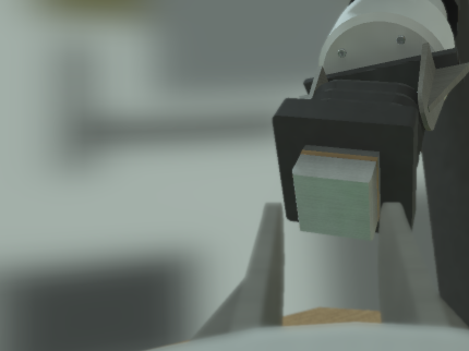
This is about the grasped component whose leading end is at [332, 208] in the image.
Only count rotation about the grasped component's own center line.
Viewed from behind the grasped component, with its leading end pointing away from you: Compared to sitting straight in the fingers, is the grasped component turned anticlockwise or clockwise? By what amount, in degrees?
16° anticlockwise
